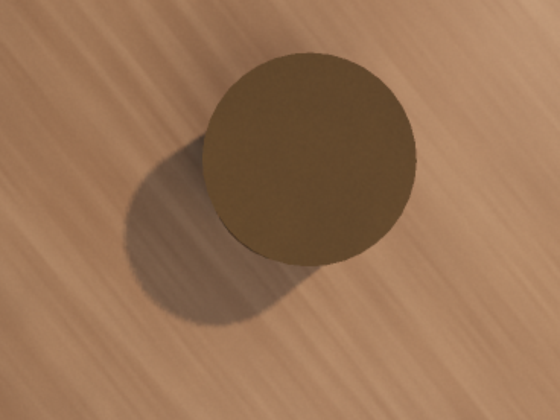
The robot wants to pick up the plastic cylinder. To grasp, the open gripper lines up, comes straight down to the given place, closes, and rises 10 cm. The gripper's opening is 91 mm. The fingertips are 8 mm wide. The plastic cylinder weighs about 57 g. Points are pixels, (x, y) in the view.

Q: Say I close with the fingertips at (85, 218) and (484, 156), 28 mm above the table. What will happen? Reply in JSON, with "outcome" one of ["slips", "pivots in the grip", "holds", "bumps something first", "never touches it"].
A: {"outcome": "holds"}
